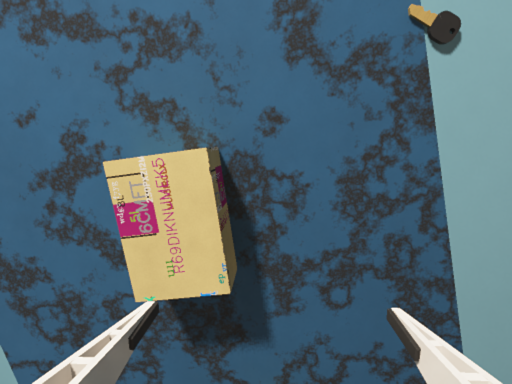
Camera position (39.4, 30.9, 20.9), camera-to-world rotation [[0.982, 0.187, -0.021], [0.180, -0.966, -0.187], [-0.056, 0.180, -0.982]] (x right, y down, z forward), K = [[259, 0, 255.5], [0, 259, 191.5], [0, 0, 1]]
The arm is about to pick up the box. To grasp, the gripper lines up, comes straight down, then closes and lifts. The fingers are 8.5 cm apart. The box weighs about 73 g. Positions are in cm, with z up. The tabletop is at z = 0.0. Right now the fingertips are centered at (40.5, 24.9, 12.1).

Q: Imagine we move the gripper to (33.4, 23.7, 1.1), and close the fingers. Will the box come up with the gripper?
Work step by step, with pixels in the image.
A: Open fingertips: (129, 219) and (232, 220)
Their height above the table: 1.1 cm
Way in: clear.
The fingers overlap it by 2.8 cm from their tips.
Width at the pads: 7.2 cm
Once gripped, the pads press on it about 5° from head-on.
Weight: about 73 g
Center of mass: (178, 221), 0.2 cm horizontally from the middle of where it's gripped
The pads can hold that.
Answer: Yes

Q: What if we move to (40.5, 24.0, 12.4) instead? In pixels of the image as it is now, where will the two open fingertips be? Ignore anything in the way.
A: (153, 332) and (383, 340)

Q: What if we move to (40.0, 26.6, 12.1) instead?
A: (151, 264) and (385, 269)
